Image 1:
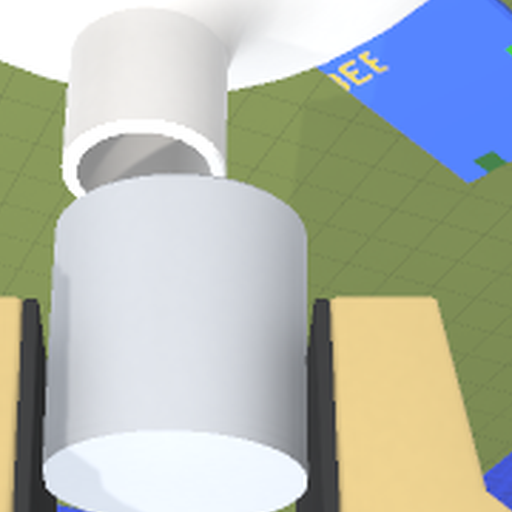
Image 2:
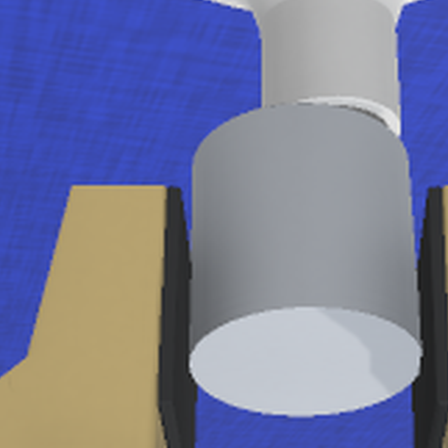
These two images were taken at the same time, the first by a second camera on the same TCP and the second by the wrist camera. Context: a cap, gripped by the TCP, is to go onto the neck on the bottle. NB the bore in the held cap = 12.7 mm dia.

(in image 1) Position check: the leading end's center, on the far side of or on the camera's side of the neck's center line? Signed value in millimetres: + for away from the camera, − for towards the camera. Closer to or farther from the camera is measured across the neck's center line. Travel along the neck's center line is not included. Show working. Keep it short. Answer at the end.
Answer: Image 1: leading end at (181, 234), neck at (143, 174)
Image 2: leading end at (300, 165), neck at (331, 133)
Let g be the gap along the axis, d the offset away from image 1's camera, and s the offset to the right in image 1
s ≈ 2.6 mm
In image 1 it looks 3.8 mm out along the axis: 0.79 g + 0.61 d - 0.01 s = 3.8
In image 2 it looks 2.4 mm out along the axis: 0.87 g - 0.48 d - 0.03 s = 2.4
Solving: g = 3.7 mm, d = 1.5 mm
So: 1.5
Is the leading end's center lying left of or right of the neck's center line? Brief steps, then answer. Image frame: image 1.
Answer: Leading end at (181, 234), neck at (143, 174)
Gap along the axis ≈ 3.7 mm
Pushed straight on, it lands at (182, 190)
Its miss has a component of 39.0 px right
Scale that way ≈ 14.85 px/mm
Offset = 39.0 / 14.85 = 2.6 mm
So: Right
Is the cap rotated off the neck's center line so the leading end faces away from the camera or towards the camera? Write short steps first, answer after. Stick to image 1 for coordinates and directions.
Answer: If it were straight, the cap would be seen about 54° from end-on
It's seen about 61° from end-on
Its tail end leans 61 - 54 = 7° away from the camera, so its leading end points towards the camera
So: Towards
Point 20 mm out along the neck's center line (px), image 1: (132, 435)
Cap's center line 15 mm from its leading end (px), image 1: (175, 443)
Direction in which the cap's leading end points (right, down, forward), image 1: [0.03, -0.91, 0.40]
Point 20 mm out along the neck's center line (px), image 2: (340, 368)
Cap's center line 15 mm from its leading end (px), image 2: (305, 334)
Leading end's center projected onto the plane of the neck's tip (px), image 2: (299, 124)
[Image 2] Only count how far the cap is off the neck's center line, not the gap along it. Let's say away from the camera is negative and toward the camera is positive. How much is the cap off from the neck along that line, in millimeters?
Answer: +1.7 mm
